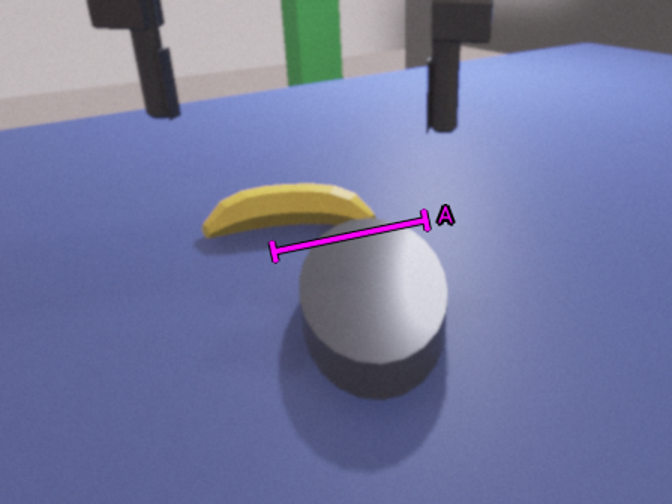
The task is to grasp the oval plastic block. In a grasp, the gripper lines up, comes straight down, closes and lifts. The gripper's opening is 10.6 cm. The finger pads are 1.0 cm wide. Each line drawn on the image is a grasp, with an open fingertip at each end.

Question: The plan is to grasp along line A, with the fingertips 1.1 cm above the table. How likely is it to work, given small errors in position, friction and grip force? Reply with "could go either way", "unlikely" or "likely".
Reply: unlikely
